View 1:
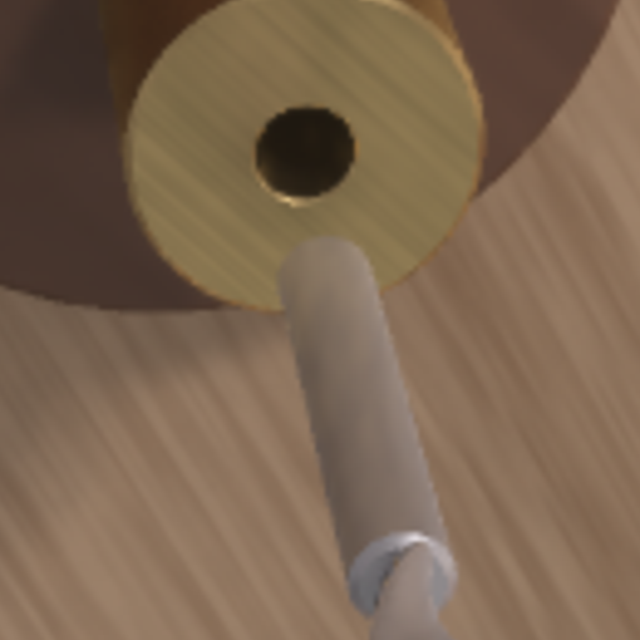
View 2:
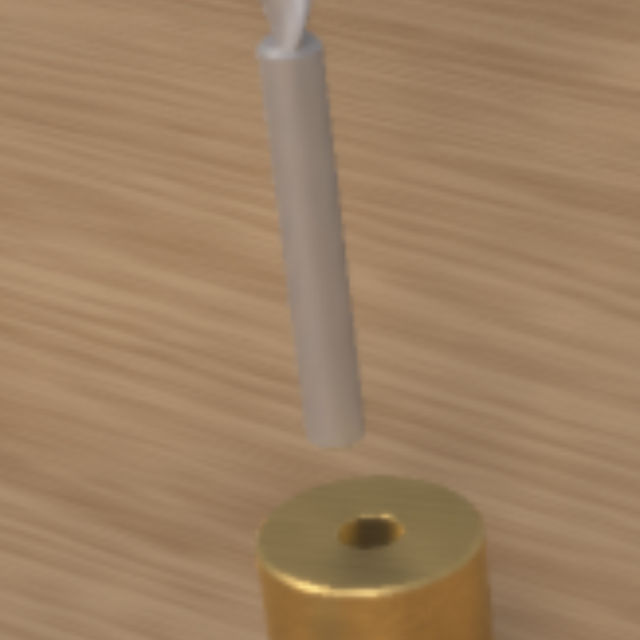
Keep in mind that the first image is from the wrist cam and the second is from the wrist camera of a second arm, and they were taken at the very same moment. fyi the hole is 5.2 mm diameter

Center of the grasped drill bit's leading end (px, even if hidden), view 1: (323, 275)
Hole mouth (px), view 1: (305, 154)
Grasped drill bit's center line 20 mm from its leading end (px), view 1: (370, 458)
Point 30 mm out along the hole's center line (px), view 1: (375, 419)
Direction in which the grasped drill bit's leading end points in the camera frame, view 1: [0.00, -0.51, 0.86]
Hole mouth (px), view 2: (369, 531)
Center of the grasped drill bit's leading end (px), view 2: (336, 439)
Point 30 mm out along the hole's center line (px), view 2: (328, 170)
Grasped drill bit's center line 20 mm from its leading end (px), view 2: (307, 198)
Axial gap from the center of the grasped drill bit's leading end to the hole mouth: 7 mm
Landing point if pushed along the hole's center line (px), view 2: (345, 512)
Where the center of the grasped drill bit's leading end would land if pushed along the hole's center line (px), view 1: (309, 221)

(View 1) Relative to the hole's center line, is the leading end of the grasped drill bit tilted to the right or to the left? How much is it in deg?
0°

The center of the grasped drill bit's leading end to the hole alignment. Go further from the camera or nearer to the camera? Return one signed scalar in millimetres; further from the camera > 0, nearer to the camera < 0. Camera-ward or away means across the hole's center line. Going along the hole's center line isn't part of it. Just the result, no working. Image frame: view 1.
-4
